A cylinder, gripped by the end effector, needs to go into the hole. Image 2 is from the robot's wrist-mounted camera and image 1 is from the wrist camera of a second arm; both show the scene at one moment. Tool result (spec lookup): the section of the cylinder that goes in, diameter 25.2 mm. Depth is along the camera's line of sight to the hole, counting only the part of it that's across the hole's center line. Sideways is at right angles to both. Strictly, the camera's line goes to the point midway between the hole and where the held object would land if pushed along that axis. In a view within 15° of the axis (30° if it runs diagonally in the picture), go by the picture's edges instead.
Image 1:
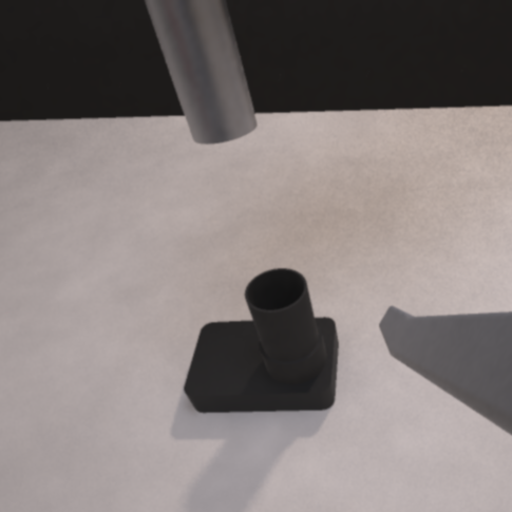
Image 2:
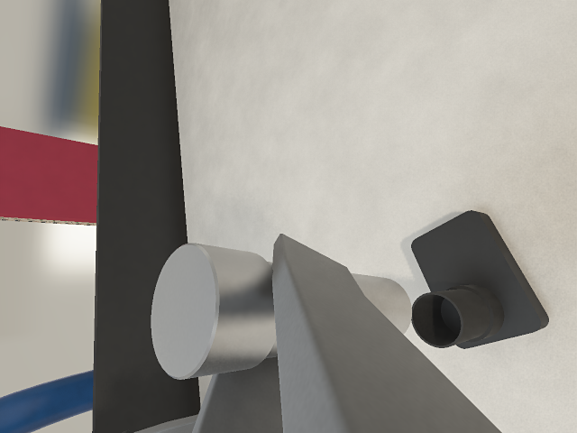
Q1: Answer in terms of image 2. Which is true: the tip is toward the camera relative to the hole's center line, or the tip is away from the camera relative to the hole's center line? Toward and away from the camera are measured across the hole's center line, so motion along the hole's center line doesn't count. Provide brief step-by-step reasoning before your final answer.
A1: Image 2: tip at (381, 308), hole at (435, 319)
Image 1: tip at (225, 131), hole at (275, 289)
Let g be the gap along the axis, d the offset away from image 2's camera, and s the offset downward in image 2
s ≈ -9.1 mm
In image 2 it looks 18.0 mm out along the axis: 0.48 g + 0.88 d + 0.04 s = 18.0
In image 1 it looks 62.1 mm out along the axis: 0.76 g - 0.59 d - 0.28 s = 62.1
Solving: g = 66.4 mm, d = -15.4 mm
Answer: toward

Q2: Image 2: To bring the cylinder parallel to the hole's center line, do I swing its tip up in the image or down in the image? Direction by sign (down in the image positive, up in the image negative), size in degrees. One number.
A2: -4

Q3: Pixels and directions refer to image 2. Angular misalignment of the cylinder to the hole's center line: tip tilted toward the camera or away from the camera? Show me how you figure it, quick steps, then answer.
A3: Tip at (381, 308)
50 mm back along its center line: (298, 308)
If it were straight, that would be at (285, 323)
The difference has a component of 13.9 px toward the camera
At about 2.09 px/mm, that's 13.9 / 2.09 = 6.7 mm
Its rear end leans asin(6.7 / 50) = 8° that way, so its tip points away from the camera
Answer: away
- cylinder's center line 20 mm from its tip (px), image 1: (207, 72)
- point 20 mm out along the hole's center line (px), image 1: (265, 255)
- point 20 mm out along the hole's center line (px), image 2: (416, 324)
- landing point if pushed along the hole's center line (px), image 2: (456, 297)
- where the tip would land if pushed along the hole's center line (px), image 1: (265, 266)

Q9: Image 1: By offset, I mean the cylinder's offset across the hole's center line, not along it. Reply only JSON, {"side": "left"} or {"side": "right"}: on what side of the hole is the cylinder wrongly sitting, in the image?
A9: {"side": "left"}
